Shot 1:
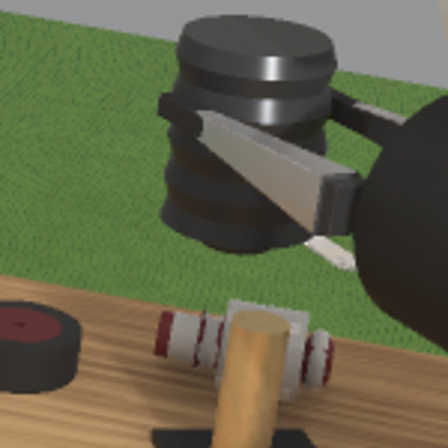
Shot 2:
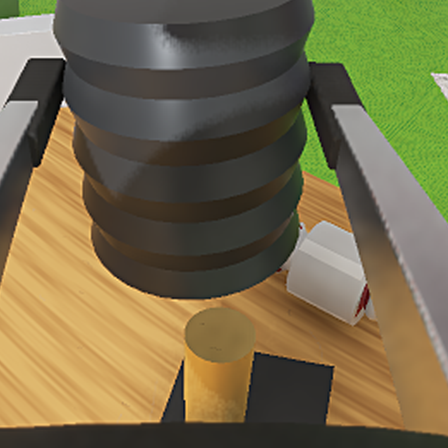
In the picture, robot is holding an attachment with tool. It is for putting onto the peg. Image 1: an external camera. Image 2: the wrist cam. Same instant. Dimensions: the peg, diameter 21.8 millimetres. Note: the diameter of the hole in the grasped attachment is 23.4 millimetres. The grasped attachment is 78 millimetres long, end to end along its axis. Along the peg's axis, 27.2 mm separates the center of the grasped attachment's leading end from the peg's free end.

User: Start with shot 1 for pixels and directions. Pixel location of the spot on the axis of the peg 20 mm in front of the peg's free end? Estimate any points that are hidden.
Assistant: (269, 270)
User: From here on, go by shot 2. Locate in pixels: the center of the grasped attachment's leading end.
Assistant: (196, 242)
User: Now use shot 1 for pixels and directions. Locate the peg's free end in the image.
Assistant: (261, 321)
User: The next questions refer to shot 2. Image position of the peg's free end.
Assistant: (220, 334)
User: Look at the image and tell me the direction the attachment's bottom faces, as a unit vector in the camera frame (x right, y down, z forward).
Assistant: [0.00, 0.84, 0.54]
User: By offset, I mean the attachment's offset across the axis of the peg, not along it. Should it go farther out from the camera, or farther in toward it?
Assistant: Farther in toward the camera, 11.8 mm.
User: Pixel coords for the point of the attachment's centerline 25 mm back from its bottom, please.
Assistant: (191, 173)
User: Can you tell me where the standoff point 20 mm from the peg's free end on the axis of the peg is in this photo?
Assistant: (222, 291)
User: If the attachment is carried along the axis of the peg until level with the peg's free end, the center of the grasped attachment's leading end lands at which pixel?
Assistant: (195, 303)
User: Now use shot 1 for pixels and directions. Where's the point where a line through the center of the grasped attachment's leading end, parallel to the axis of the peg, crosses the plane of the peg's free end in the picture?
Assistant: (226, 310)
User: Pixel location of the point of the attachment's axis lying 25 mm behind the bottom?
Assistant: (243, 175)
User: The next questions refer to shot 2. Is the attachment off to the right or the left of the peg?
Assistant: It's off to the left.
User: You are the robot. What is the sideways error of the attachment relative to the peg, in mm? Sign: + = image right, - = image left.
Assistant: -8.0 mm
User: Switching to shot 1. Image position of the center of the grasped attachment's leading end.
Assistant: (237, 240)
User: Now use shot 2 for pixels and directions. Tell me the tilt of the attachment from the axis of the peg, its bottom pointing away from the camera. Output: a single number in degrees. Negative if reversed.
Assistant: 0
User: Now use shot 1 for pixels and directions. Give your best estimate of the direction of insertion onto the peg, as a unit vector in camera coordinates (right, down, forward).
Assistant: [-0.15, 0.97, 0.21]
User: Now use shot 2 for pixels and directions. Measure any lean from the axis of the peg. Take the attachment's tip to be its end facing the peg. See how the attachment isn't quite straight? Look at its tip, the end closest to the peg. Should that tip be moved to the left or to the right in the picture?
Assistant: Left
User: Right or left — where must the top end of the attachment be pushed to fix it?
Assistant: It must be pushed to the right.
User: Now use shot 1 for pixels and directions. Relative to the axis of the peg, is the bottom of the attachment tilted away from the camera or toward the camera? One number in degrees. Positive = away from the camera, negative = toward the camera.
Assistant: 2
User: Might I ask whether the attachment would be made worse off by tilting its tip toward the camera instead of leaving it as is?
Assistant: No
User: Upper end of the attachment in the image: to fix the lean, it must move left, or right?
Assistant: right
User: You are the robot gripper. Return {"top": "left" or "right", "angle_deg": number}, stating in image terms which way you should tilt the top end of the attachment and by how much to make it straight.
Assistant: {"top": "right", "angle_deg": 3}
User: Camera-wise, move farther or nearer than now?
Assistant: Nearer
